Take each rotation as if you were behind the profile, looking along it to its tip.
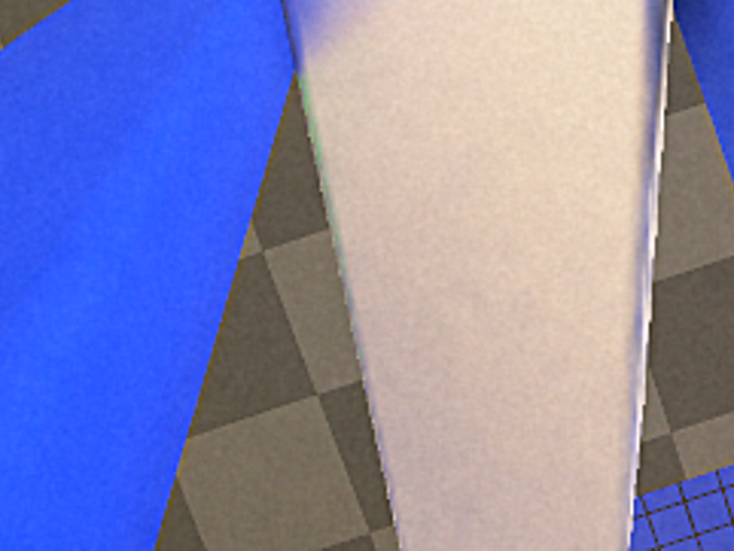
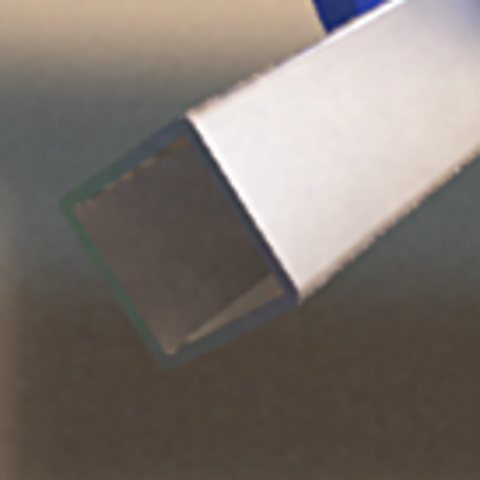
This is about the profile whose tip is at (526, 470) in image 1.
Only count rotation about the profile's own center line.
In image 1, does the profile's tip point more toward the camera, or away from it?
Away
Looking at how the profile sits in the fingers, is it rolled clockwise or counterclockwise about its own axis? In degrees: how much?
12 degrees clockwise
